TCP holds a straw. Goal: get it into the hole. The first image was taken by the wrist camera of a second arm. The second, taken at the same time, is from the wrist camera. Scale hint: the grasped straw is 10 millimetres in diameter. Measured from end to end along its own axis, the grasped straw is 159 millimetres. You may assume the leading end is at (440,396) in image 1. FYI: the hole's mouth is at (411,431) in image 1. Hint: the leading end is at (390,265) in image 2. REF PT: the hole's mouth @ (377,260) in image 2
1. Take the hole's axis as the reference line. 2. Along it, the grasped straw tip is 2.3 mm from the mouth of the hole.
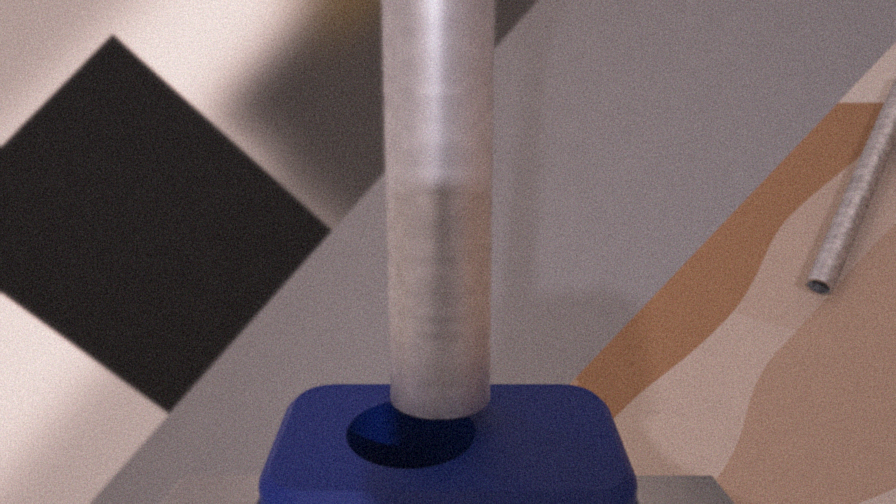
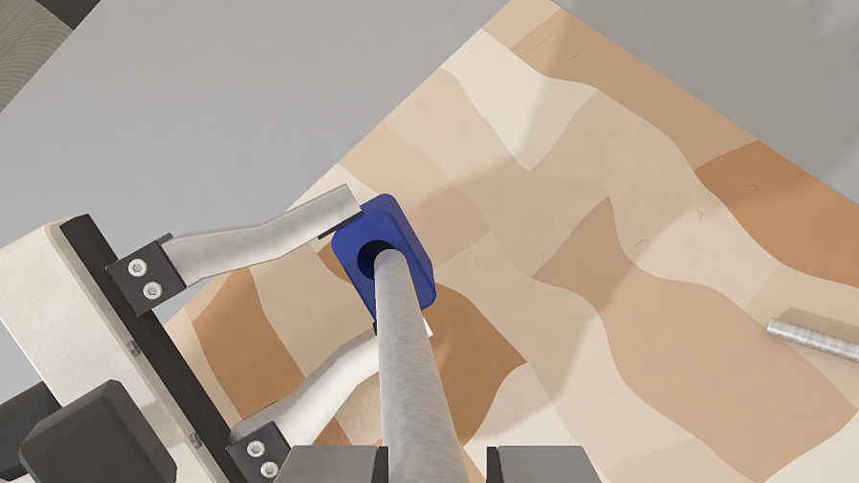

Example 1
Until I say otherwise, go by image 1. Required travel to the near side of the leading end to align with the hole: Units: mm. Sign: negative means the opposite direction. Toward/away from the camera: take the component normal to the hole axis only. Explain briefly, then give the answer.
Image 1: leading end at (440,396), hole at (411,431)
Image 2: leading end at (390,265), hole at (377,260)
Let g be the gap along the axis, d the offset away from image 1's camera, and s the offset to the right in image 1
s ≈ 2.9 mm
In image 1 it looks 3.4 mm out along the axis: 0.85 g + 0.52 d - 0.01 s = 3.4
In image 2 it looks 0.8 mm out along the axis: 0.22 g - 0.66 d + 0.72 s = 0.8
Solving: g = 2.4 mm, d = 2.7 mm
So: +2.7

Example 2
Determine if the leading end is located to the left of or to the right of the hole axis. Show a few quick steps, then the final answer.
Leading end at (440,396), hole at (411,431)
Gap along the axis ≈ 2.3 mm
Pushed straight in, it lands at (440,416)
Its miss has a component of 29.3 px right
Scale that way ≈ 10.03 px/mm
Offset = 29.3 / 10.03 = 2.9 mm
So: right

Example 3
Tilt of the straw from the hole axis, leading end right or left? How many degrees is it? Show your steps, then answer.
Leading end at (440,396)
30 mm back along its center line: (438,91)
If it were straight, that would be at (439,93)
The difference has a component of 0.1 px right
At about 11.16 px/mm, that's 0.1 / 11.16 = 0.0 mm
Its rear end leans asin(0.0 / 30) = 0° that way
So: 0°

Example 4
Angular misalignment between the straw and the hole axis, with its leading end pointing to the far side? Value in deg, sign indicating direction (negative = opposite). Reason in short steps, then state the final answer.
Leading end at (440,396)
30 mm back along its center line: (438,91)
If it were straight, that would be at (439,93)
The difference has a component of 2.6 px to the far side
At about 1.31 px/mm, that's 2.6 / 1.31 = 2.0 mm
Its rear end leans asin(2.0 / 30) = 4° that way, so its leading end points to the near side
So: -4
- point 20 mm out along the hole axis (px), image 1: (407,236)
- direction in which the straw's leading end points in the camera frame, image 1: [0.00, 0.97, 0.25]
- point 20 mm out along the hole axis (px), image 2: (374,275)
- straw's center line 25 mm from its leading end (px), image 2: (393,282)
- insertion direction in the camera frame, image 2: [-0.03, -0.19, 0.98]
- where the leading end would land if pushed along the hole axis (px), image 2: (390,263)
